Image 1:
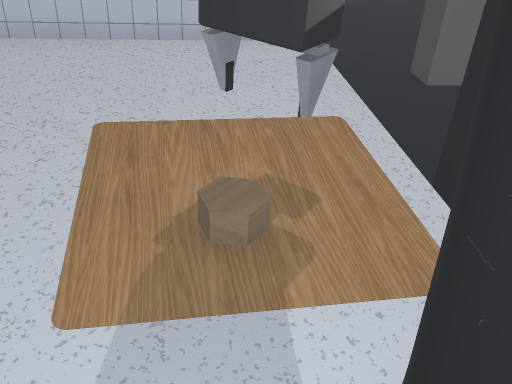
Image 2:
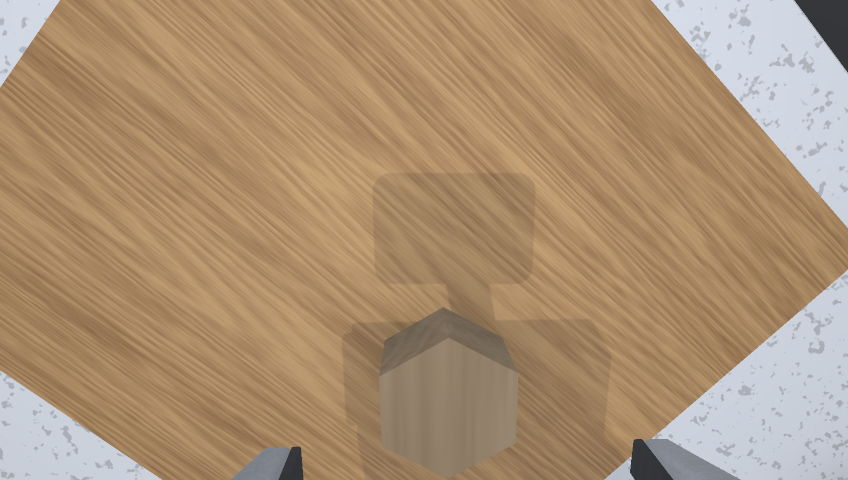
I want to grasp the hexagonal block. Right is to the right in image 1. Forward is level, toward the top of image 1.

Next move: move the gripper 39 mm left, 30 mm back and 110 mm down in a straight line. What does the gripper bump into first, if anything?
The hexagonal block
